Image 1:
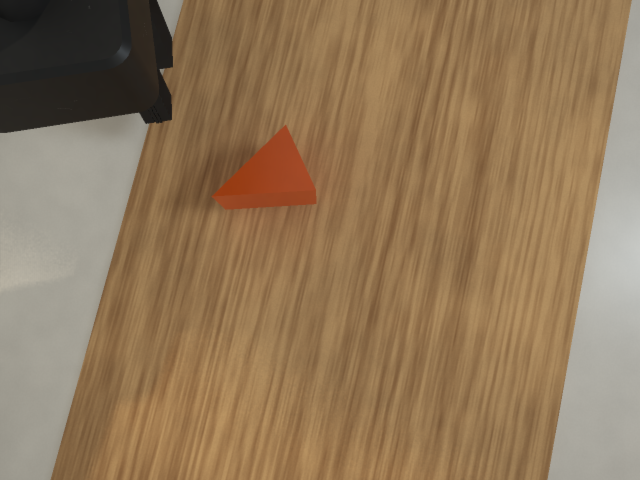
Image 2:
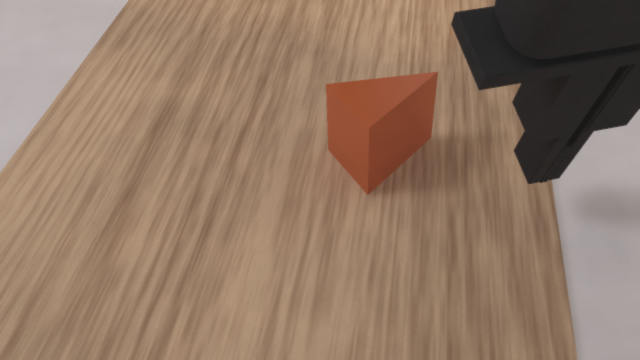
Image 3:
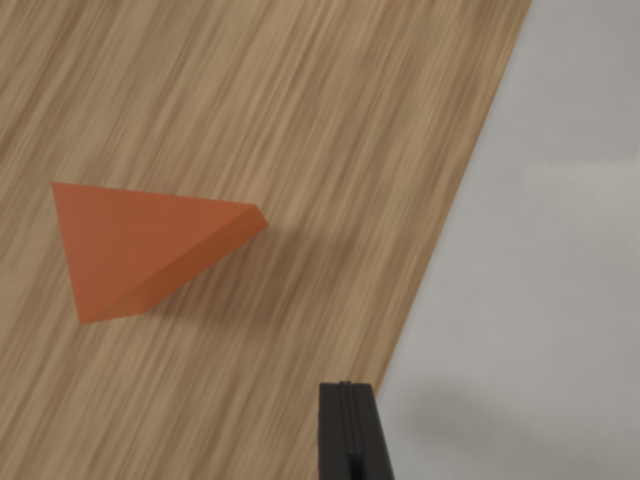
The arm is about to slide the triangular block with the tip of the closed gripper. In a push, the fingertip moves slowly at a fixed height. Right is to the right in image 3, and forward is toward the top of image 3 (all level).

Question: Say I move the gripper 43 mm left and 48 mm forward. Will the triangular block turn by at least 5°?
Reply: Yes.
